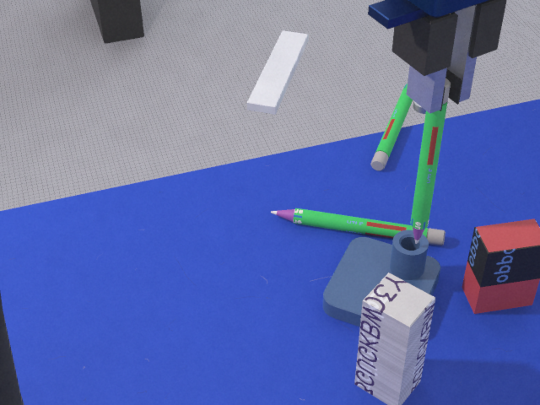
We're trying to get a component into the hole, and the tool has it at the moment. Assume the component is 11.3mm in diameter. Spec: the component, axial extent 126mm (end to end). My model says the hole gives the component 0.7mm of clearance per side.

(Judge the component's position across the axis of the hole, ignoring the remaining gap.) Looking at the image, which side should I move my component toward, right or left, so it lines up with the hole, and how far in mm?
Left, 3.7 mm

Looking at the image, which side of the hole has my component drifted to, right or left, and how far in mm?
Right, 3.7 mm

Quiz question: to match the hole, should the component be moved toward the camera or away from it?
Away from it
